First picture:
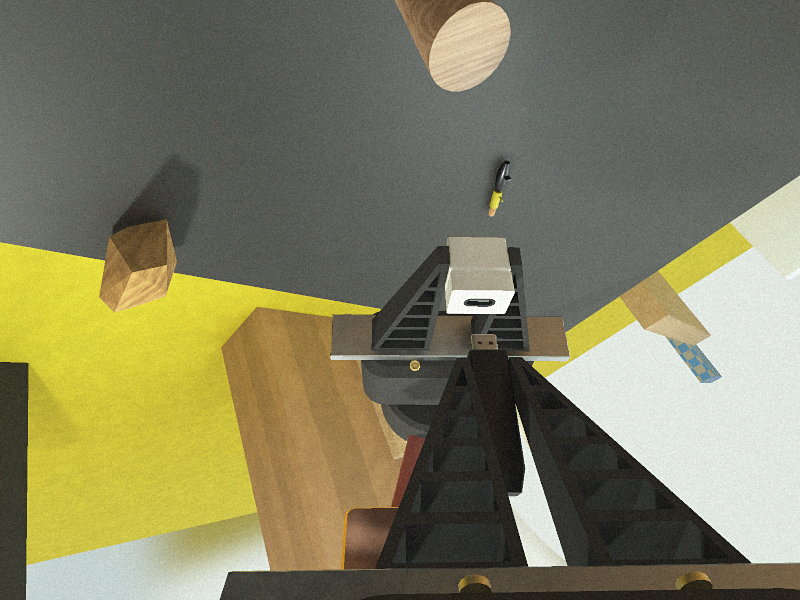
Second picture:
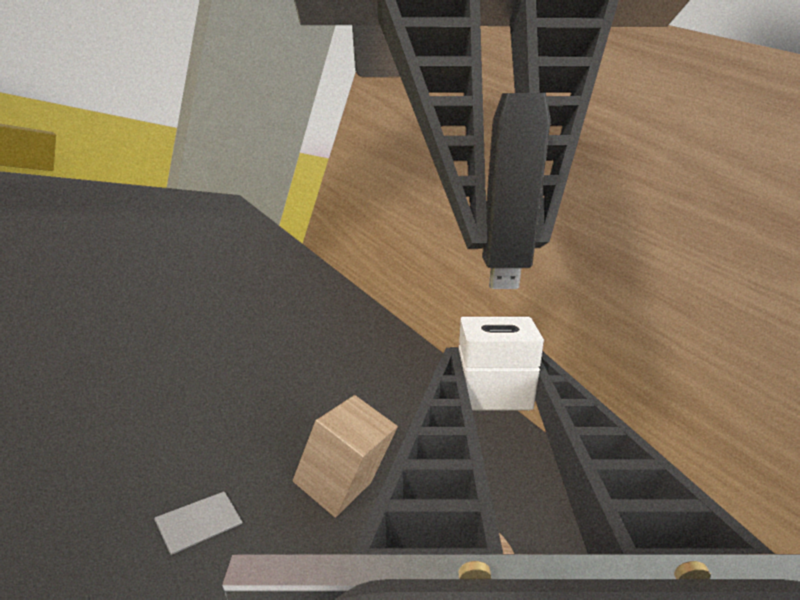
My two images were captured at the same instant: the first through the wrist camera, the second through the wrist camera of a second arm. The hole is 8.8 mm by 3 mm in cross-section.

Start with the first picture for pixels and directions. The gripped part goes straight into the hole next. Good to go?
Yes. It's lined up and straight, so guide it straight in.
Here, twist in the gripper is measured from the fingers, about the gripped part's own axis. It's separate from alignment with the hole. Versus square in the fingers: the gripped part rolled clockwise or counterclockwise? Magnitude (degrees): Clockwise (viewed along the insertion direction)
clockwise, 2°
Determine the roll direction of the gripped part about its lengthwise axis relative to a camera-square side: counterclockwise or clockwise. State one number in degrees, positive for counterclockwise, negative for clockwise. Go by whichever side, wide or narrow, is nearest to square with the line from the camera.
-15
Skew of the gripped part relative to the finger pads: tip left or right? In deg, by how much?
0°
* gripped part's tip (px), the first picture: (483, 335)
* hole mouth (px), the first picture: (479, 302)
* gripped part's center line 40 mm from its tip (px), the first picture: (499, 460)
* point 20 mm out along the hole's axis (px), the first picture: (486, 355)
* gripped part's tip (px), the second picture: (503, 287)
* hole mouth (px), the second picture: (500, 328)
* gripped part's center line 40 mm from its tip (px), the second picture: (519, 133)
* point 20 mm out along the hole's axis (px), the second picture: (506, 262)
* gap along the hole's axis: 13 mm
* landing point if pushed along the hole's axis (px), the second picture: (499, 328)
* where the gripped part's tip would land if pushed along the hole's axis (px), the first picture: (479, 302)
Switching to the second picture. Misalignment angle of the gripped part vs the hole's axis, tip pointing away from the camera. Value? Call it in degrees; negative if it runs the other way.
0
